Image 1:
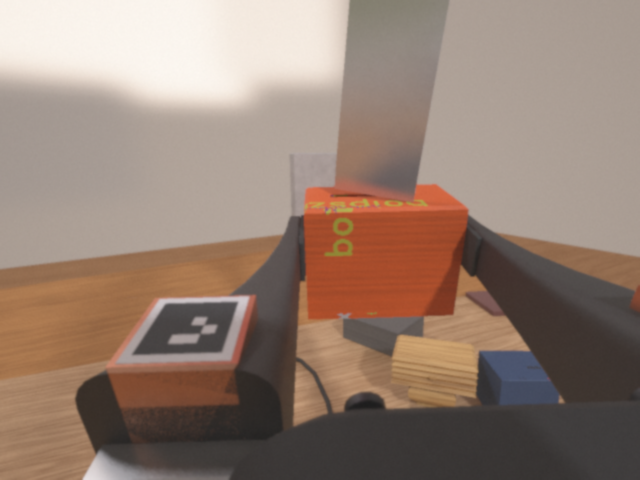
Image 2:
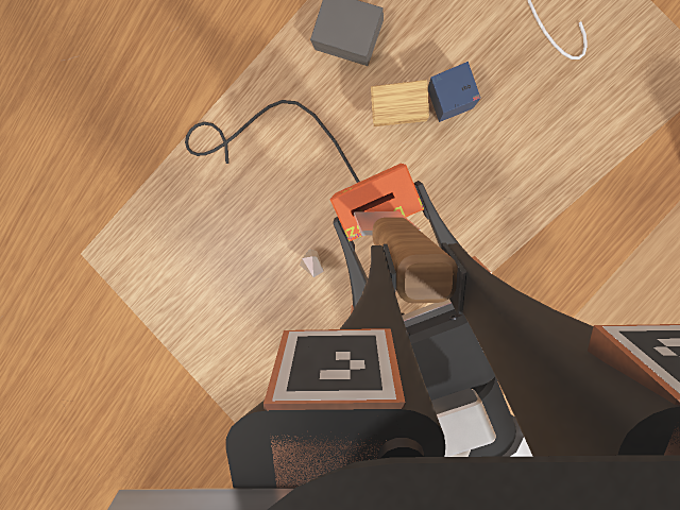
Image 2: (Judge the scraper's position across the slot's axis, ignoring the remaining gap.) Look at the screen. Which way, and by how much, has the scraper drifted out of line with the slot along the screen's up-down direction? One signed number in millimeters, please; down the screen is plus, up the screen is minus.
+5 mm
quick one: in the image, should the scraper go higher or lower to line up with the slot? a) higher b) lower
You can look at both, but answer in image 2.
a
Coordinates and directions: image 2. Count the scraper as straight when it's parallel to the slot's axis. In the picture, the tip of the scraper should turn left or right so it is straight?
right
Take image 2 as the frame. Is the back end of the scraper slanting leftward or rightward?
It slants rightward.
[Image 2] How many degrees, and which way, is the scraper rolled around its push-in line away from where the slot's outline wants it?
23° clockwise.
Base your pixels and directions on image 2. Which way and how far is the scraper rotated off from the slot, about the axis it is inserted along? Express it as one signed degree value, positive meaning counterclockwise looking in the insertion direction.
-23°
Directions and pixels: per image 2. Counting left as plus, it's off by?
-2 mm
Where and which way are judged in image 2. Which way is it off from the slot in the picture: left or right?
Right
